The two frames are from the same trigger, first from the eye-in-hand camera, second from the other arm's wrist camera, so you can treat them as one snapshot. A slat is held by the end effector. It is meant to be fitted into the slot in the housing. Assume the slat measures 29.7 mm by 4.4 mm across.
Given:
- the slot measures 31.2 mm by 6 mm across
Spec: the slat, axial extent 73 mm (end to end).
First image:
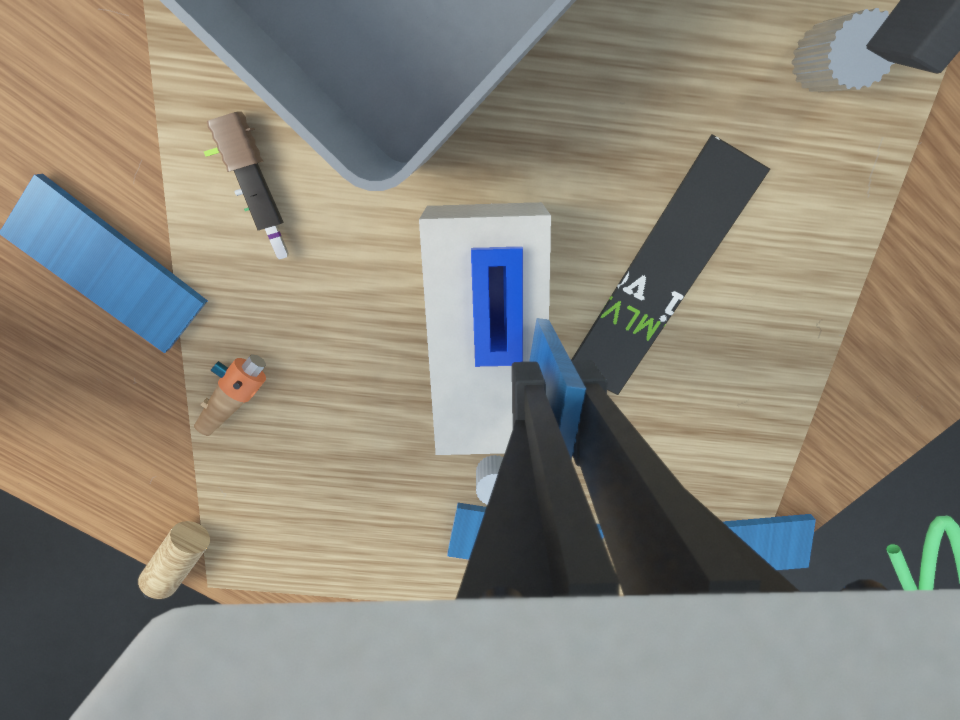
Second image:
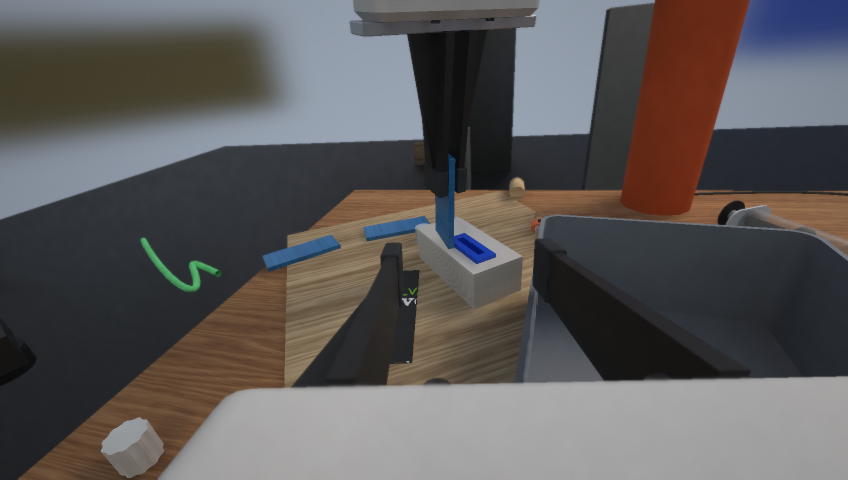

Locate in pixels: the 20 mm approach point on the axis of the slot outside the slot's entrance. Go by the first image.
[499, 330]
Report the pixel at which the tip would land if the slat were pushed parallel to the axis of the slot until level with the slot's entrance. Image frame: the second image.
[444, 241]
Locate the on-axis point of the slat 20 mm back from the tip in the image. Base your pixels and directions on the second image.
[444, 217]
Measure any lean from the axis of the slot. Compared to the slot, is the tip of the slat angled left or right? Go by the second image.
Left.
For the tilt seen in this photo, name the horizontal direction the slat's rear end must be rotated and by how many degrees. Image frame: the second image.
Left, 3°
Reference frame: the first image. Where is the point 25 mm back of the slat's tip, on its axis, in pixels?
[543, 381]
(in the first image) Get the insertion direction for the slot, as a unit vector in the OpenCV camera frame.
[0.00, -0.39, 0.92]
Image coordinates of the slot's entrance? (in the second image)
[470, 245]
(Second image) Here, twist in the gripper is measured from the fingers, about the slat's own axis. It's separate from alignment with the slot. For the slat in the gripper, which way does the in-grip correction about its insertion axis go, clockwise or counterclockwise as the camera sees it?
counterclockwise
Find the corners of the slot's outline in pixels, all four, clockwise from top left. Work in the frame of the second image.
[456, 238], [462, 236], [485, 252], [478, 254]
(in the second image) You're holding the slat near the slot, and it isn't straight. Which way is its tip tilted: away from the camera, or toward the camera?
away
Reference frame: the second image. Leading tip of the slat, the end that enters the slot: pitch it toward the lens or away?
Toward the lens
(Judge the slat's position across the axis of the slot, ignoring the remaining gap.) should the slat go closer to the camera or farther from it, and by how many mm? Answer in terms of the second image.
closer to the camera, 8.7 mm
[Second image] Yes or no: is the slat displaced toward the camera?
No
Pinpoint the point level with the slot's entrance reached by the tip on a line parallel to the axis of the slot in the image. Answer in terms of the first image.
[535, 356]
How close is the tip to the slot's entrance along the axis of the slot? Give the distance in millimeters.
1.8 mm
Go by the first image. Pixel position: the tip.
[535, 358]
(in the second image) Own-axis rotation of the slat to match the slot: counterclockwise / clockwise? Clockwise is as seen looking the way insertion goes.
Counterclockwise
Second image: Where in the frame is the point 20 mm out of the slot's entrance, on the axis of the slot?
[469, 222]
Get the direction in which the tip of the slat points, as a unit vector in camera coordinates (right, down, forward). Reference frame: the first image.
[0.00, -0.29, 0.96]
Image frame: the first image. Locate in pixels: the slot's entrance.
[498, 310]
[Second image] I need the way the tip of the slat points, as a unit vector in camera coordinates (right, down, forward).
[0.03, 0.83, 0.55]
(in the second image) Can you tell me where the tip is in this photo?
[444, 239]
